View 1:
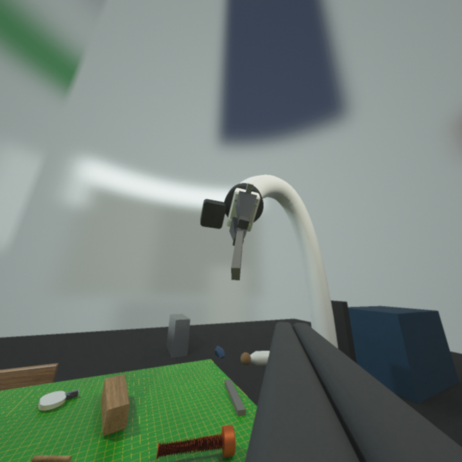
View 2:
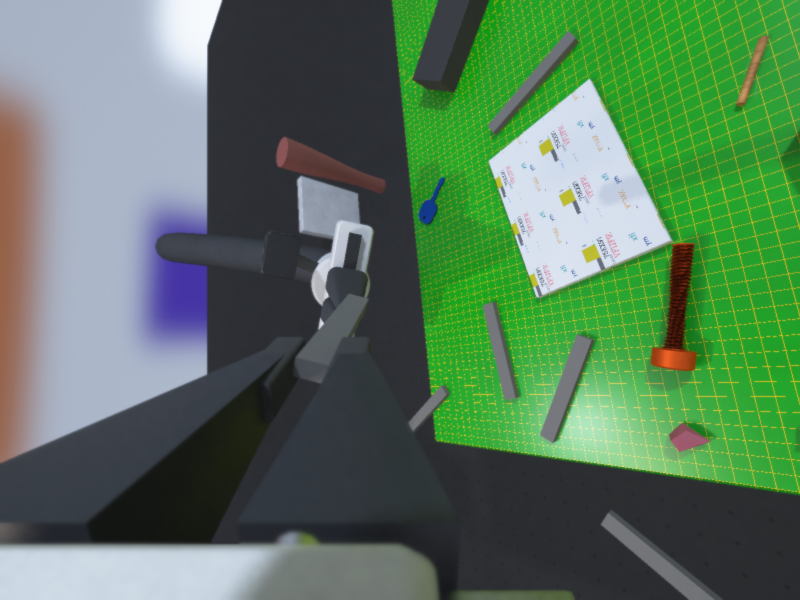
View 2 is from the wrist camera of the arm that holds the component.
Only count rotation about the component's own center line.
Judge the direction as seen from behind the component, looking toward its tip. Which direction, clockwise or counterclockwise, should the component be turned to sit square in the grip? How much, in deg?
counterclockwise, 14°
